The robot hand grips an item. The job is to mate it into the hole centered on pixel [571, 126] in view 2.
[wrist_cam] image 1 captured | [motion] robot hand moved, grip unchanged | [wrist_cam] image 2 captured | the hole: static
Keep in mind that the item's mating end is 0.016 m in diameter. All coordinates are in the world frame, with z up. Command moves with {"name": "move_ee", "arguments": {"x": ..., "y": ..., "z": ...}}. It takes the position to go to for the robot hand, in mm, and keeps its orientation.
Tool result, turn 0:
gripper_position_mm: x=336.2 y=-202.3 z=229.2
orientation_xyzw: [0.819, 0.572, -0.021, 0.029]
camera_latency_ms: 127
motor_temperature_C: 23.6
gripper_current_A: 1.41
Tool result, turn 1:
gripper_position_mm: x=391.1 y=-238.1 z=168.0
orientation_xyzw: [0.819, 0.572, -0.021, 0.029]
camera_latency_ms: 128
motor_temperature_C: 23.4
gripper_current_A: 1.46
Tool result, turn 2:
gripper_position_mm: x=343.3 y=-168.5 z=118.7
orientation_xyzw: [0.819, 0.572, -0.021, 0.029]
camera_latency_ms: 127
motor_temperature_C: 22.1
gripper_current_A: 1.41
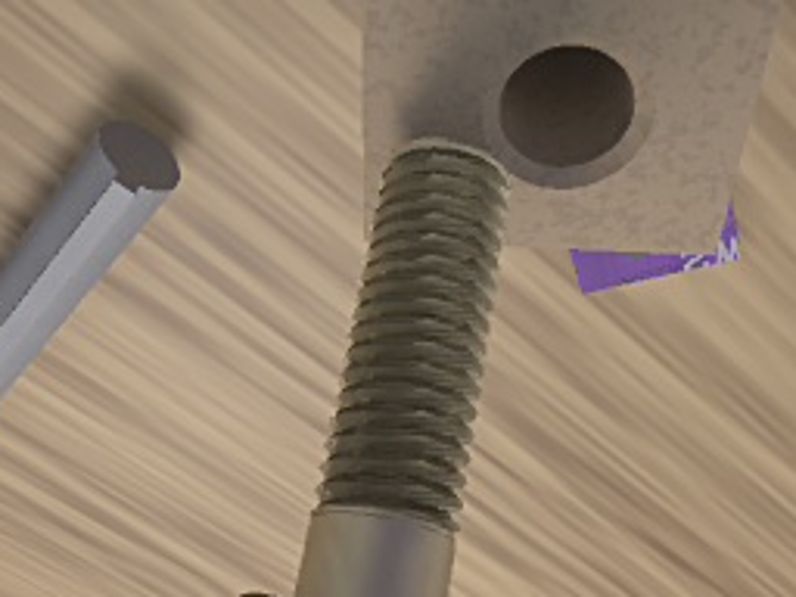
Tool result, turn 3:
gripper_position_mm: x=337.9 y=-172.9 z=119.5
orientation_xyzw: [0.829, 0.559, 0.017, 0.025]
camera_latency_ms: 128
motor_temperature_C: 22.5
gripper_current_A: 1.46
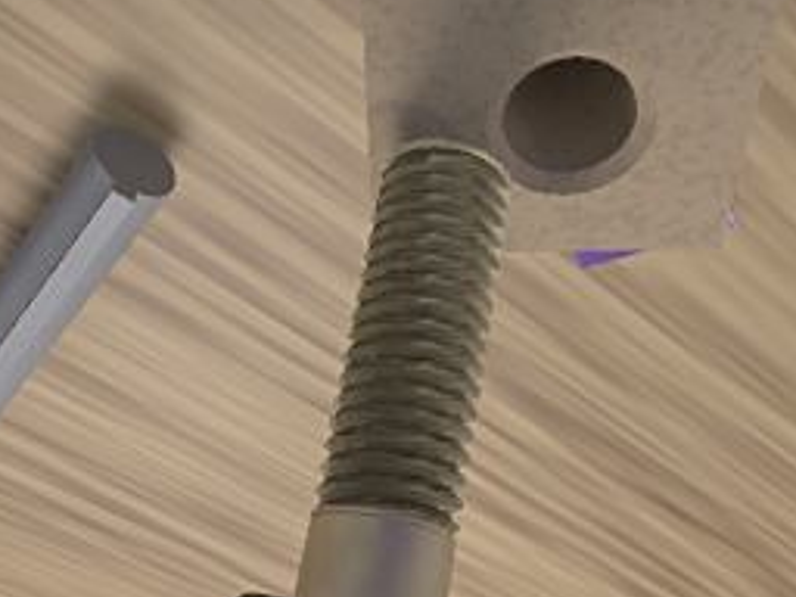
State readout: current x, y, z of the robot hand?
x=337.9 y=-172.9 z=119.5
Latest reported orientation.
[0.829, 0.559, 0.017, 0.025]
